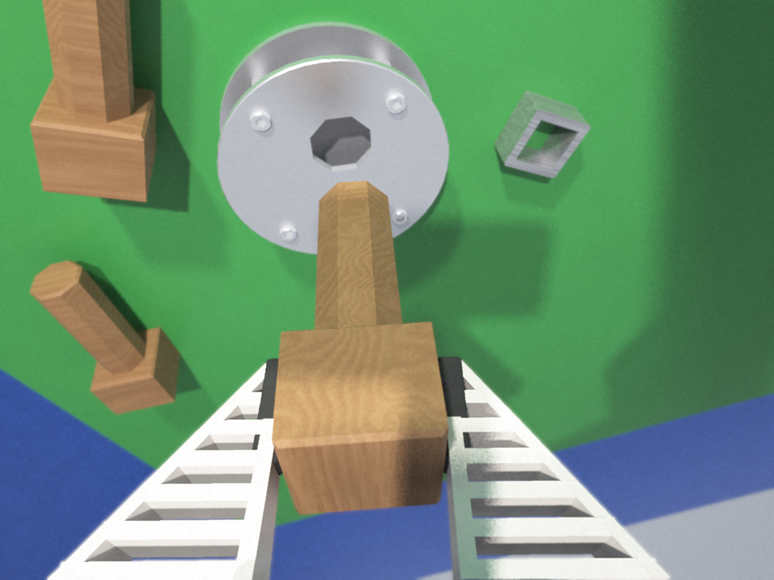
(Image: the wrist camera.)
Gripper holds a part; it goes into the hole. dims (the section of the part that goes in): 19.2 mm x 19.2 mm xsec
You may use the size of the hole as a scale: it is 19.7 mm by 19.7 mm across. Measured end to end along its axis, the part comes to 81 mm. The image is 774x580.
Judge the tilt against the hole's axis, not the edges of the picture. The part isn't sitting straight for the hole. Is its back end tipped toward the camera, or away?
Toward

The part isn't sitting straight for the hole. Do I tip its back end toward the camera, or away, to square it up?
Away

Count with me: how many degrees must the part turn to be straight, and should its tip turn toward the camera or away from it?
3 degrees, toward the camera.

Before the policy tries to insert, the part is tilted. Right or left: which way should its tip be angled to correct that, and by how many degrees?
Left, 6 degrees

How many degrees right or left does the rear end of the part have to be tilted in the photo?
6° right.
